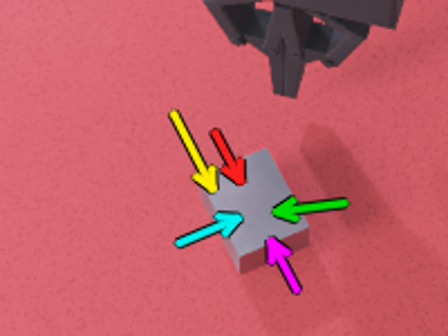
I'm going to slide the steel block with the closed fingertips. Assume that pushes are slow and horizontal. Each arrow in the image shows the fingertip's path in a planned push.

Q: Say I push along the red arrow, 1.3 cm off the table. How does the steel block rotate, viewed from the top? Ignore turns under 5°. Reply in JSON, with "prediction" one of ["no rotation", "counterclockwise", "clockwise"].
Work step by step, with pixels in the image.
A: The push goes from [215, 132] to [240, 180].
In the image, it goes mostly down.
The center of mass is at [253, 211]. Projected to the push's height, it's at [253, 206].
The push's line passes through the center of mass.
Pushing down, through the center of mass, slides it with almost no turn.
Answer: {"prediction": "no rotation"}
